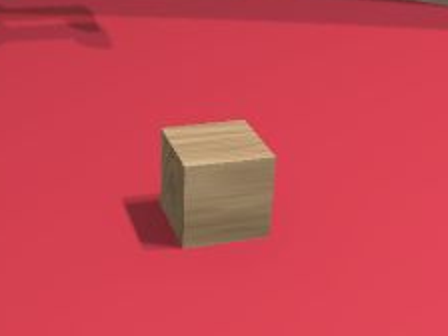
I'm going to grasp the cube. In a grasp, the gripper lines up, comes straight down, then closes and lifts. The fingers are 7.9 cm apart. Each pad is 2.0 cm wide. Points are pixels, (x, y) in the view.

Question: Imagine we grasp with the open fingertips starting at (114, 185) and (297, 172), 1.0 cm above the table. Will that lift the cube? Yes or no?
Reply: Yes
